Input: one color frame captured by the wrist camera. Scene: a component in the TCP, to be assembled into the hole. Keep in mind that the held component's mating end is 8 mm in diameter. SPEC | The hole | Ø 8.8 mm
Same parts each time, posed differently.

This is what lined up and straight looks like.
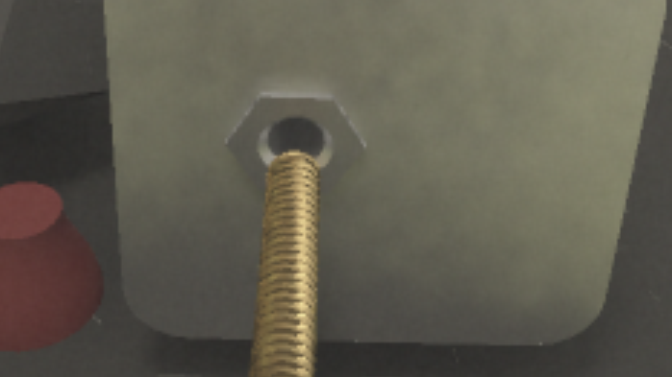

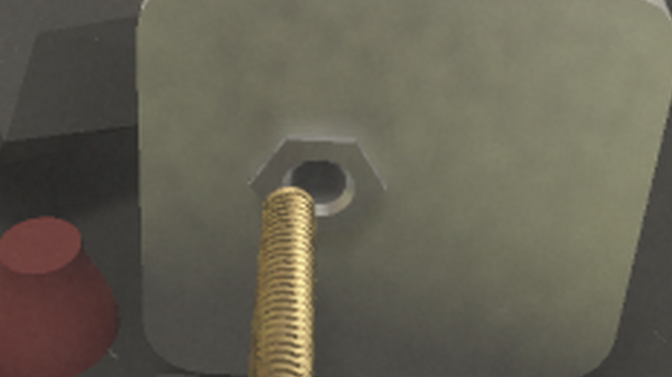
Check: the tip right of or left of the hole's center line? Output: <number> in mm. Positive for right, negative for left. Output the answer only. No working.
-4
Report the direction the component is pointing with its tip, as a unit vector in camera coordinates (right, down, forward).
[-0.05, -0.34, 0.94]

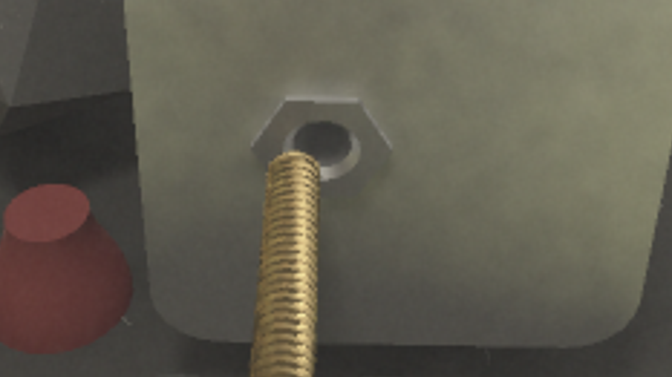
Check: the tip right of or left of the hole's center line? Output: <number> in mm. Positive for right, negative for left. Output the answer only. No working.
-4
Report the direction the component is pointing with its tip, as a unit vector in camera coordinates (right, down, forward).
[-0.03, -0.49, 0.87]

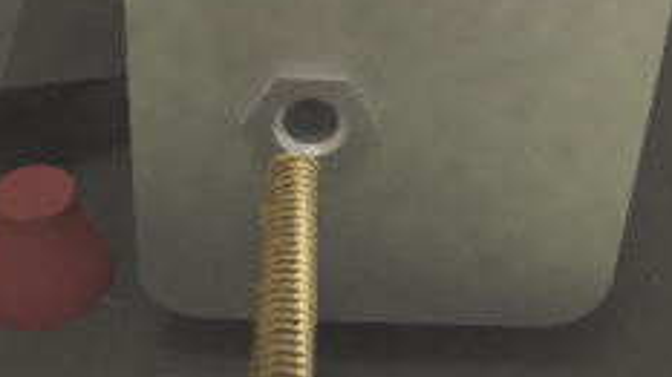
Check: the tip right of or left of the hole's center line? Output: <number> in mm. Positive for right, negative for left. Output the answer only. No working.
-2
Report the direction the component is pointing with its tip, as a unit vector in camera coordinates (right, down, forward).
[-0.03, -0.49, 0.87]

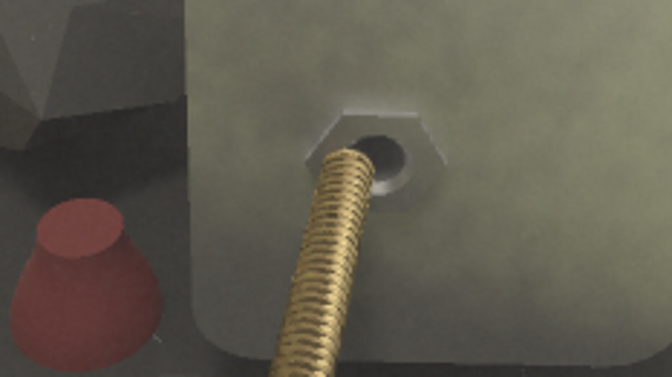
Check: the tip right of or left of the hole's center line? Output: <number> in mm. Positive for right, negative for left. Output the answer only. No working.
-4
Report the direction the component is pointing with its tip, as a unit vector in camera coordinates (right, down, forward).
[0.12, -0.51, 0.85]

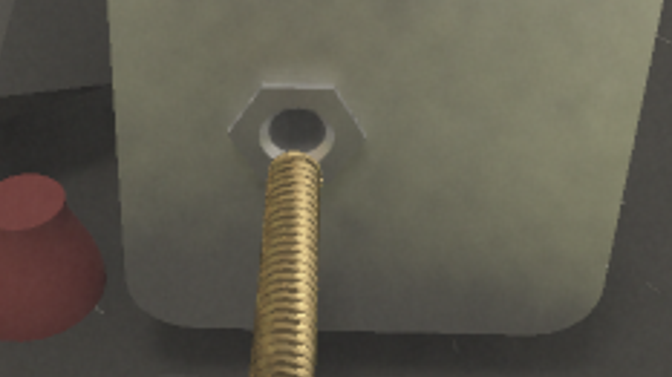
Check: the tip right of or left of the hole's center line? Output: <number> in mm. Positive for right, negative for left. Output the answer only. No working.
0
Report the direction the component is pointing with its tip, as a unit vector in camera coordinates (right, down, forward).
[-0.03, -0.49, 0.87]

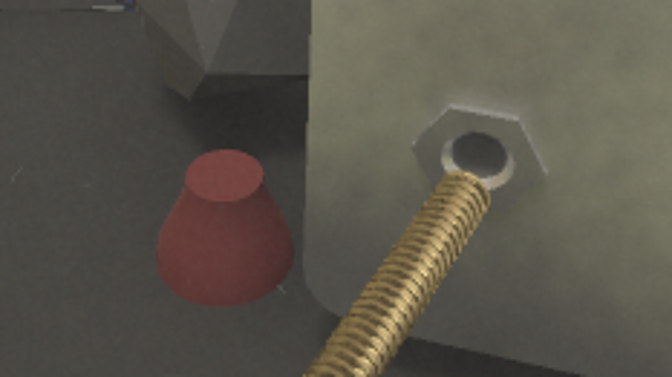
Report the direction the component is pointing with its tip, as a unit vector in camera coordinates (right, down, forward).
[0.46, -0.45, 0.77]

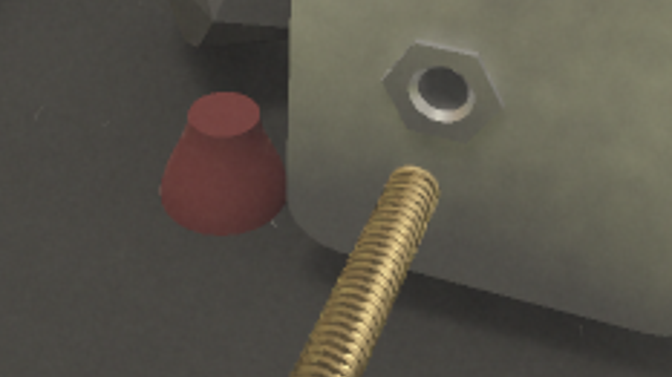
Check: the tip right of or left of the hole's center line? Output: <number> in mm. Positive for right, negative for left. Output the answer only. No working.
+2
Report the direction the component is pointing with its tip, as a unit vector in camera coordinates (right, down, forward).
[0.31, -0.45, 0.84]
